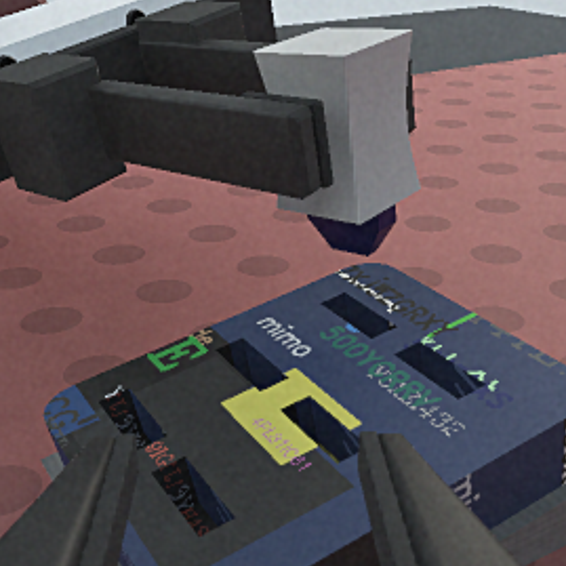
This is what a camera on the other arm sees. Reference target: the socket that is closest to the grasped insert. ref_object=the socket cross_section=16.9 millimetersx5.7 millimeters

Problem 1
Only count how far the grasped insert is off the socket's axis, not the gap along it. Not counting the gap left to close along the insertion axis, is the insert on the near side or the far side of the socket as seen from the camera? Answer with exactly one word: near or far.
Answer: far

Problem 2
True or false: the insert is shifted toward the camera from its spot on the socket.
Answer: False

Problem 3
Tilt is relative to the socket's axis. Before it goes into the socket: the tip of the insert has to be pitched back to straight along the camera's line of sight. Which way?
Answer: Away from the lens

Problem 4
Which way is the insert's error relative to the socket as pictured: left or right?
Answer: Right

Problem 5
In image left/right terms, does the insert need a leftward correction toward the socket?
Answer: Yes

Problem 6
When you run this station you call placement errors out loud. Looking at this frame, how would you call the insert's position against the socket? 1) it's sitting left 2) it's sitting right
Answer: 2

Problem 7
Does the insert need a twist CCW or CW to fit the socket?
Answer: It needs an 18° twist CW.

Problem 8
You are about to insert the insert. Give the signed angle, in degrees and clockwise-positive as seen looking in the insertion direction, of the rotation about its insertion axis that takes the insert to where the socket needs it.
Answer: +18°

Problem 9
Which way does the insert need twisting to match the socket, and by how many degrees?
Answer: Clockwise, 18°
